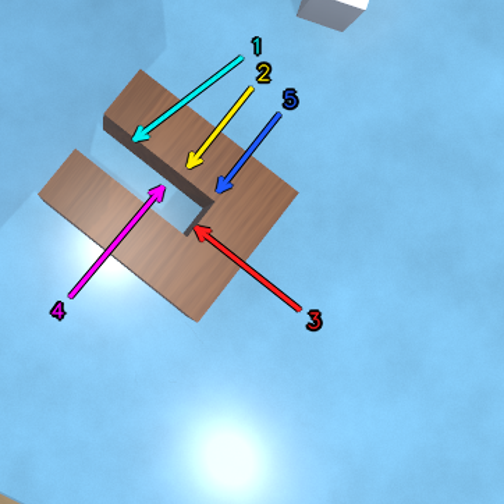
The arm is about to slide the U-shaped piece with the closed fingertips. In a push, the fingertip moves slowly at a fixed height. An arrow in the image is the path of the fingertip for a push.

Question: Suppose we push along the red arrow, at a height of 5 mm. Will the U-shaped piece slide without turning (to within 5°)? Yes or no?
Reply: Yes
